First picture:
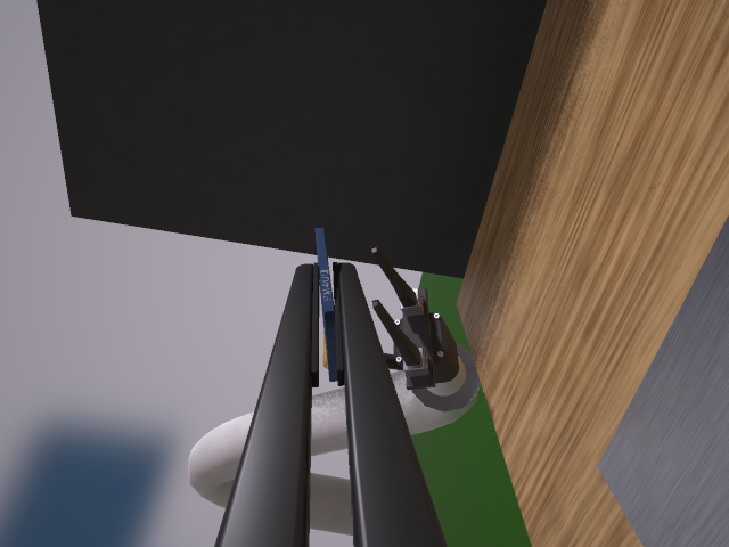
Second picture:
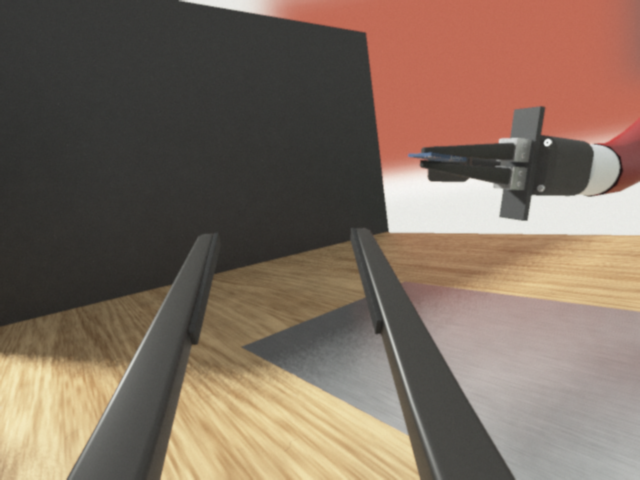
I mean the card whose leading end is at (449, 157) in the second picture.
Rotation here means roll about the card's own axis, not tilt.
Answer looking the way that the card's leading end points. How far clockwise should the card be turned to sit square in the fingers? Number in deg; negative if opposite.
4

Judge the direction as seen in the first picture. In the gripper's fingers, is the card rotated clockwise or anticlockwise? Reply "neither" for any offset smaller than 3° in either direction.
Anticlockwise
